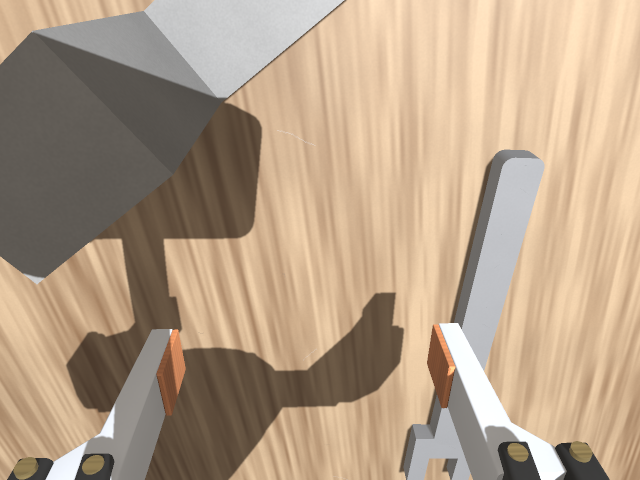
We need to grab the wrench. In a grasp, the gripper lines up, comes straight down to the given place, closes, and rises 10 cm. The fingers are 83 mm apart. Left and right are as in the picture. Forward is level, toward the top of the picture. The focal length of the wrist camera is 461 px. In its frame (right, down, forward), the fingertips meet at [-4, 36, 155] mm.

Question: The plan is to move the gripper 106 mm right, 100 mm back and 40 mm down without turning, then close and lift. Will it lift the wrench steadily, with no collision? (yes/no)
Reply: no

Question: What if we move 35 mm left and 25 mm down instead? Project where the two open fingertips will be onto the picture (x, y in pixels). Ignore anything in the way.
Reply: [103, 305] and [322, 301]

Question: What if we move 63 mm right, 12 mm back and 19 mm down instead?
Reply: [361, 335] and [572, 330]

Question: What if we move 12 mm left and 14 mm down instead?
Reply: [156, 322] and [386, 317]

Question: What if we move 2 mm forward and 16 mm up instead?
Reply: [169, 383] and [442, 376]

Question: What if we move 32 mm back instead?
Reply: [195, 415] and [419, 409]
